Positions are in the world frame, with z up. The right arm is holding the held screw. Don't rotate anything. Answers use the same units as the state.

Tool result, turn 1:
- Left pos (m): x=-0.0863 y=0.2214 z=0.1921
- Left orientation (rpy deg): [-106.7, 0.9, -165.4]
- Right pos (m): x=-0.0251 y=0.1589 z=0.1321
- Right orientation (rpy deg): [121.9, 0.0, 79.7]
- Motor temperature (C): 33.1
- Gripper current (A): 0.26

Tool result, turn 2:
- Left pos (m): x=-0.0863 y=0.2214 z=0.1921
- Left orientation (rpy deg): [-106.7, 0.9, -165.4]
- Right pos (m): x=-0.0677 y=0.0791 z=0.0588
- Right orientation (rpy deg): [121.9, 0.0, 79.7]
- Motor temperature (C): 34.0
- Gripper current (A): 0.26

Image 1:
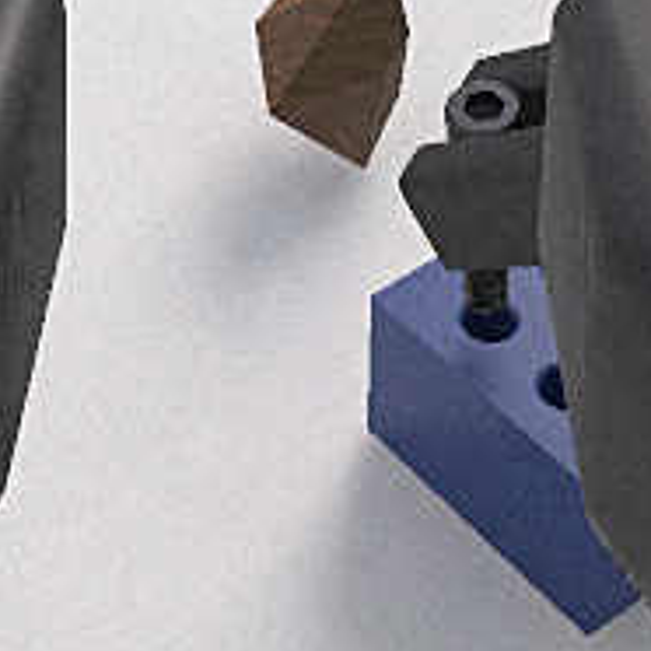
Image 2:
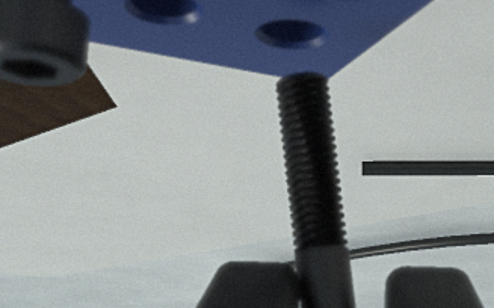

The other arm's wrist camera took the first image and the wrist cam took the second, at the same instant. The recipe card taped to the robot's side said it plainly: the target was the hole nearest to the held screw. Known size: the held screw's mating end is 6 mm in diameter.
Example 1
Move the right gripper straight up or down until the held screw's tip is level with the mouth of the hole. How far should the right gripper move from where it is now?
x=0.0000 y=0.0000 z=-0.0054
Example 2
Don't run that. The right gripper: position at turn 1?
x=-0.0251 y=0.1589 z=0.1321
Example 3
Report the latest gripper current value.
0.26 A
